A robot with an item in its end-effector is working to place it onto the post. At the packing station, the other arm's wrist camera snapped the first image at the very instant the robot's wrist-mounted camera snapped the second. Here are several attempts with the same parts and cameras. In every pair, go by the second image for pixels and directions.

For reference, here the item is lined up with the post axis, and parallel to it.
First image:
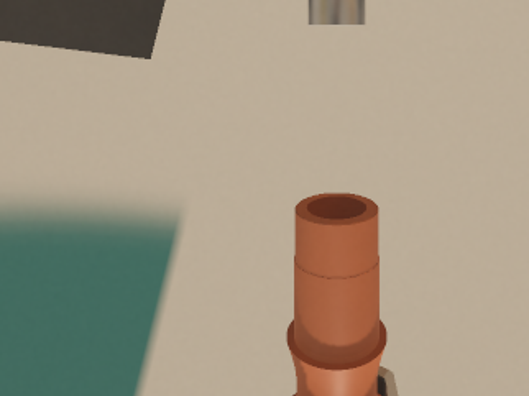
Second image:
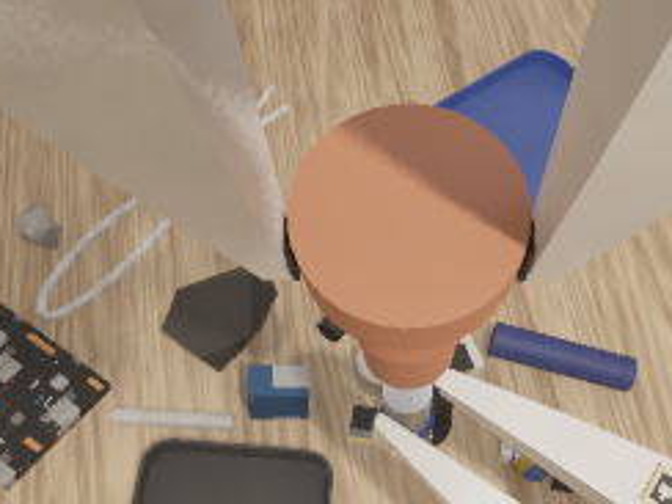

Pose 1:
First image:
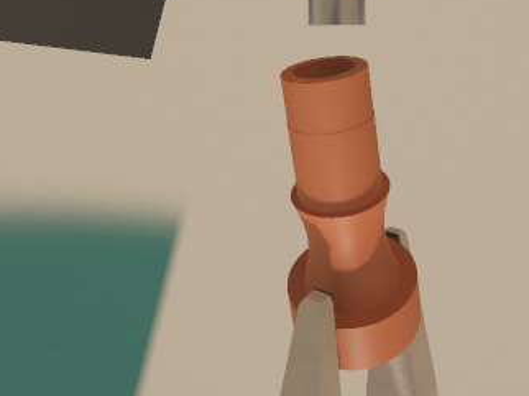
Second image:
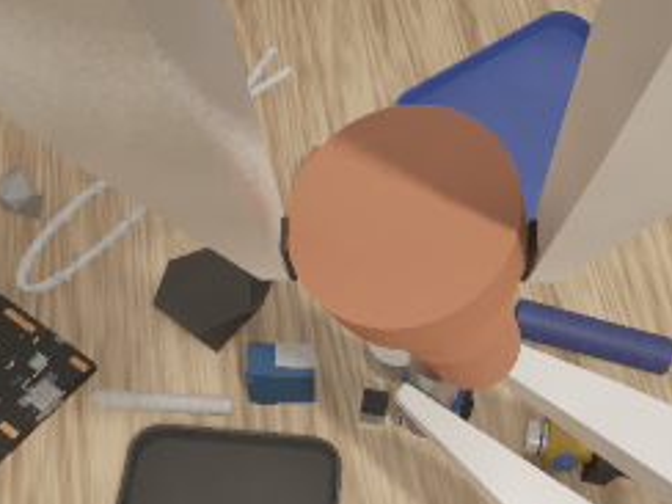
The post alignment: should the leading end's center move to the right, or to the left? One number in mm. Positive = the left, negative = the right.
+9.5
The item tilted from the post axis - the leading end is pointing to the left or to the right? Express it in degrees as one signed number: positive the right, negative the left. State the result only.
+14
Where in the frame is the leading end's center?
(473, 344)
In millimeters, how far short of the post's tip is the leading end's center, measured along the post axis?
13.4 mm
